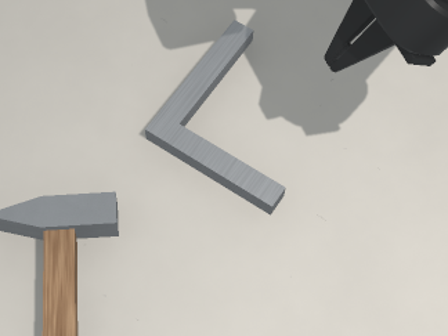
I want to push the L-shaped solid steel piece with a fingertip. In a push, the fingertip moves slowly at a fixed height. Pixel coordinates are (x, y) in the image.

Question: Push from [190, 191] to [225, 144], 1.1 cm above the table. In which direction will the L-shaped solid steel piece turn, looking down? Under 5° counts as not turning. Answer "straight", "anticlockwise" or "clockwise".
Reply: anticlockwise
